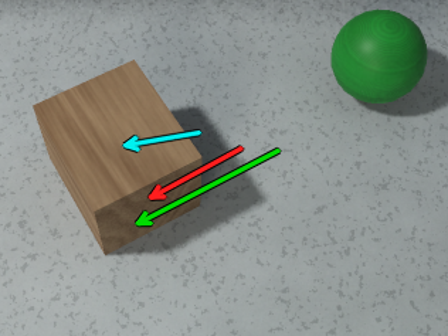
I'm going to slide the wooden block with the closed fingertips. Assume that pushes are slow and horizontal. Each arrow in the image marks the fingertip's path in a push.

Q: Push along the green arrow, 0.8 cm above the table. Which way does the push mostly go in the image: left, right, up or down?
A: left

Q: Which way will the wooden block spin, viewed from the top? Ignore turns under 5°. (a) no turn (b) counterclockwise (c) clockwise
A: c
